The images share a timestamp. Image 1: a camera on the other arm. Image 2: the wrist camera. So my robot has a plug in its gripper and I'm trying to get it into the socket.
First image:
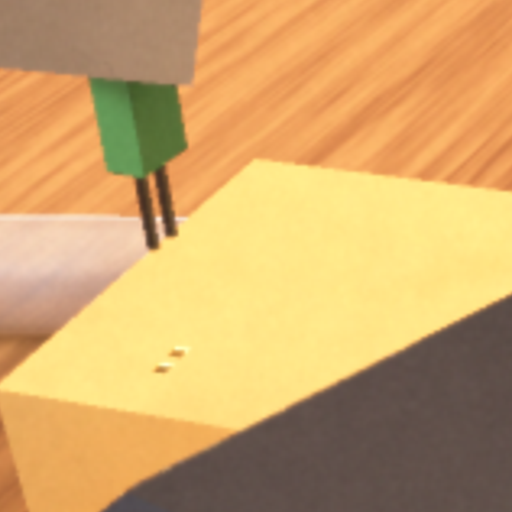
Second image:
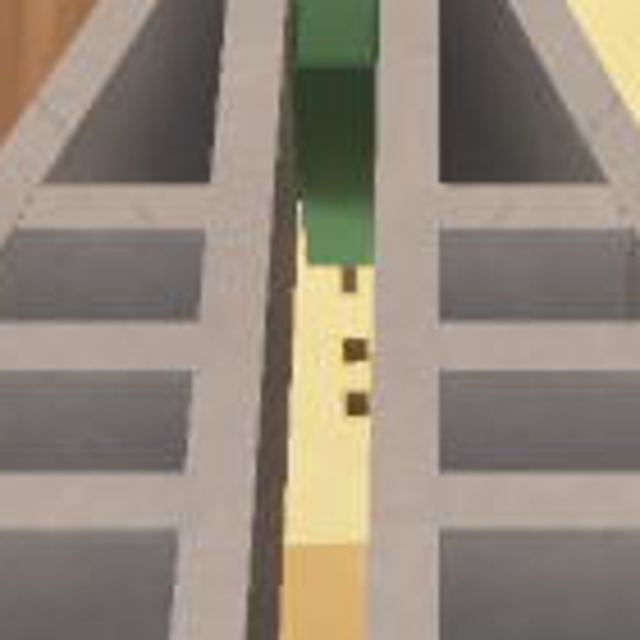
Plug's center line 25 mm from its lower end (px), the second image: (338, 37)

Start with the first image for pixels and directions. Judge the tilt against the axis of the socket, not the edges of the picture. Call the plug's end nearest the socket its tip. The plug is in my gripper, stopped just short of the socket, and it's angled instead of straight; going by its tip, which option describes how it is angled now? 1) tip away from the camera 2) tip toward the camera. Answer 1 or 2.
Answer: 2

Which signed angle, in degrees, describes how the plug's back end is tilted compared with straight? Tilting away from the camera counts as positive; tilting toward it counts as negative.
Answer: +2.2°

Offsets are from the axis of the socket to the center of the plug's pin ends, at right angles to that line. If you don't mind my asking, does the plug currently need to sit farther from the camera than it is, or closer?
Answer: closer
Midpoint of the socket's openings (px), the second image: (356, 375)

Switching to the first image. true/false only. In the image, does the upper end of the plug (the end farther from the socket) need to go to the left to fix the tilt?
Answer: true

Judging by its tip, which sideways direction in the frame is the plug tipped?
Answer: Left
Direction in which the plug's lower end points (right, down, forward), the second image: [0.00, 0.56, 0.83]
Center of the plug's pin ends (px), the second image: (349, 260)
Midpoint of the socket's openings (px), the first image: (169, 359)
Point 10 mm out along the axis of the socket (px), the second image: (352, 314)
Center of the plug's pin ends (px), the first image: (163, 242)
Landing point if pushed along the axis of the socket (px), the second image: (353, 322)
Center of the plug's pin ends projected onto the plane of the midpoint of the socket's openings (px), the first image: (185, 344)
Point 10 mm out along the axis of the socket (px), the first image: (145, 255)

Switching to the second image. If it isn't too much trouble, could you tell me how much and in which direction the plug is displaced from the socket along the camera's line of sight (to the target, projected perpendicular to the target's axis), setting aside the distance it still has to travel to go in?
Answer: 2.6 mm away from the camera

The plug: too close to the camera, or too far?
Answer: Too far
